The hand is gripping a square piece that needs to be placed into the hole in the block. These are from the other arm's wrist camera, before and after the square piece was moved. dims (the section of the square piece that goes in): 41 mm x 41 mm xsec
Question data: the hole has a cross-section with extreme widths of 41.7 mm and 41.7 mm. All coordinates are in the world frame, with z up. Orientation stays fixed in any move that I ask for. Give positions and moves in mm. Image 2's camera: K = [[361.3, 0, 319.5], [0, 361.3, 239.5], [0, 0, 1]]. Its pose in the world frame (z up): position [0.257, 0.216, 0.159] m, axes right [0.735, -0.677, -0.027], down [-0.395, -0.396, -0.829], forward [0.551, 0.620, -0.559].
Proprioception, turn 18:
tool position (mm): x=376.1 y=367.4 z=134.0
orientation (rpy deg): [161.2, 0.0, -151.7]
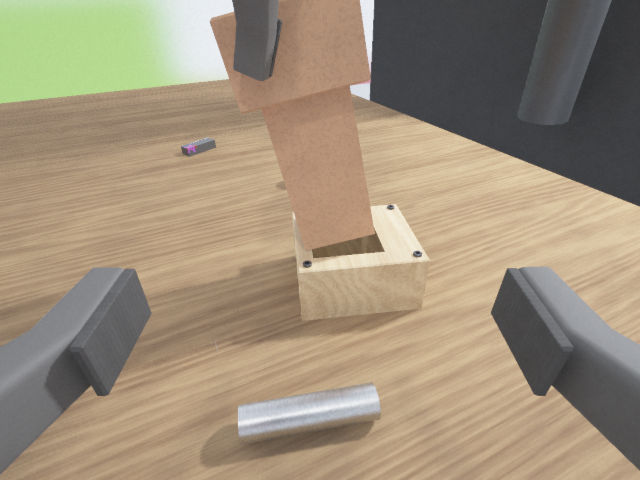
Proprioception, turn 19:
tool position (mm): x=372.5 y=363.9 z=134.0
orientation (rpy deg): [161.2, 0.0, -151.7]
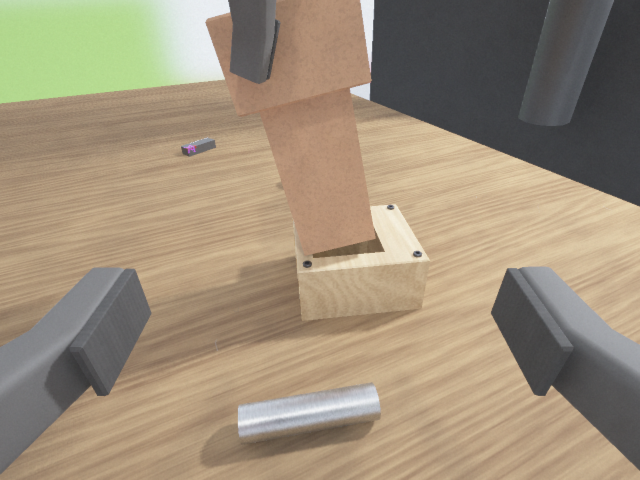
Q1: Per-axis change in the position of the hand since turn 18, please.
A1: x=-3.6 y=-3.5 z=0.0
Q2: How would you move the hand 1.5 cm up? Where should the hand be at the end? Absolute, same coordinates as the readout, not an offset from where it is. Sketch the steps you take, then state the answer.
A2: Now at x=372.5 y=363.9 z=134.0
Move by x=0.0 y=0.0 z=15.0
x: 372.5 + 0.0 = 372.5
y: 363.9 + 0.0 = 363.9
z: 134.0 + 15.0 = 149.0
=> x=372.5 y=363.9 z=149.0
